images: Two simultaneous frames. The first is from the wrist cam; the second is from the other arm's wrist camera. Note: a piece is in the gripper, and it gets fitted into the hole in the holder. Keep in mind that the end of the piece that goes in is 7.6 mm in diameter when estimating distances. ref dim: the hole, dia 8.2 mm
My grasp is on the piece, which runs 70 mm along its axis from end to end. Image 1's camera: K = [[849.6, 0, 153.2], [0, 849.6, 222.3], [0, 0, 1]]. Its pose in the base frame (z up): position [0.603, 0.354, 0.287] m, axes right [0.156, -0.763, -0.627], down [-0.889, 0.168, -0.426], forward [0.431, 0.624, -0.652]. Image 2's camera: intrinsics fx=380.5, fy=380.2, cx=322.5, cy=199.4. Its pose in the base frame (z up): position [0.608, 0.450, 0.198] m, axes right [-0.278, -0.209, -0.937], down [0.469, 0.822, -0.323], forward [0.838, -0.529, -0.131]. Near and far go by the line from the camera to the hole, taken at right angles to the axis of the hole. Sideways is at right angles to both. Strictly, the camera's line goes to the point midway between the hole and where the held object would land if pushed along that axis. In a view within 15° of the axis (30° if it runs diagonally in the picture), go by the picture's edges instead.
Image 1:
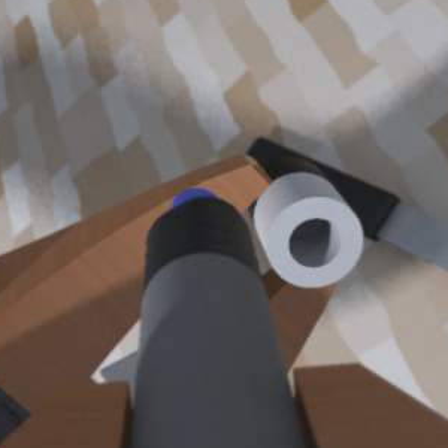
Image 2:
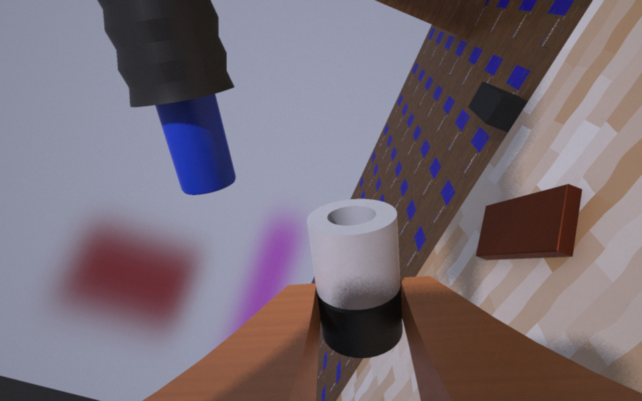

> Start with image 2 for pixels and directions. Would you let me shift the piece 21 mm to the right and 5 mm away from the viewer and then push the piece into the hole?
Not yet. Tilt the piece's back end 2° to the right, pivoting on its tip. Then make that move, and slide it straight in.
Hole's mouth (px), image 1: (314, 243)
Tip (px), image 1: (196, 213)
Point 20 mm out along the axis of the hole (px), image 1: (347, 297)
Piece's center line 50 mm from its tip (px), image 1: (213, 409)
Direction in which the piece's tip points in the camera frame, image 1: [0.02, -0.34, 0.94]
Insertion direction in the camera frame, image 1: [-0.03, -0.33, 0.94]
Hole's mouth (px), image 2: (351, 215)
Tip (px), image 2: (209, 184)
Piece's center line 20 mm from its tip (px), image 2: (166, 31)
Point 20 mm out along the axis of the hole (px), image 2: (339, 91)
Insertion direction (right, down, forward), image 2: [0.11, 0.93, 0.35]
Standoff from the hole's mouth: 10 mm
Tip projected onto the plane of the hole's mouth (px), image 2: (224, 247)
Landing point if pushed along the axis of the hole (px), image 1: (190, 191)
